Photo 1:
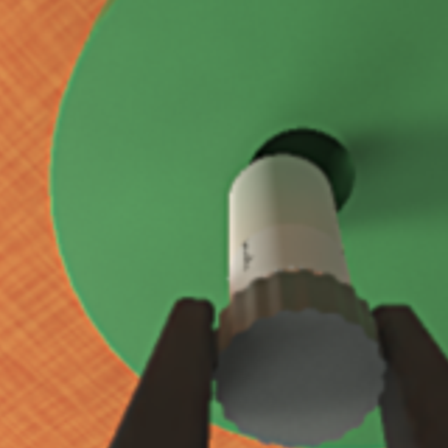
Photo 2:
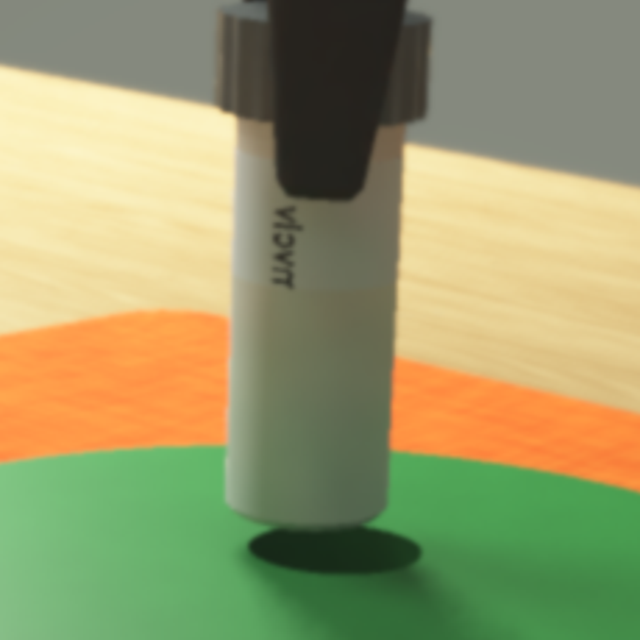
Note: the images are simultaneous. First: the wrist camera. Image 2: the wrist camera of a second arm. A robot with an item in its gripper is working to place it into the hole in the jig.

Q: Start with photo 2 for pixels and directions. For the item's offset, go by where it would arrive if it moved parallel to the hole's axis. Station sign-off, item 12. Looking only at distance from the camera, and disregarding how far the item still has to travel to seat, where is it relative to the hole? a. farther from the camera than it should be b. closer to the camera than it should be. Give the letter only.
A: a
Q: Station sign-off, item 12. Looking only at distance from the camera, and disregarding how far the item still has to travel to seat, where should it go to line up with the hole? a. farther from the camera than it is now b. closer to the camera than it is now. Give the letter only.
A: b
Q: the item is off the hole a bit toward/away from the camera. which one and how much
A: away, 3.3 mm
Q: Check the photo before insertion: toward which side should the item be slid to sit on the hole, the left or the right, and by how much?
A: The right, 3.4 mm
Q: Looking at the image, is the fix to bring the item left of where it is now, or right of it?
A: The fix is to bring it right.
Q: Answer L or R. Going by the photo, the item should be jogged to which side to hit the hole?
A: R
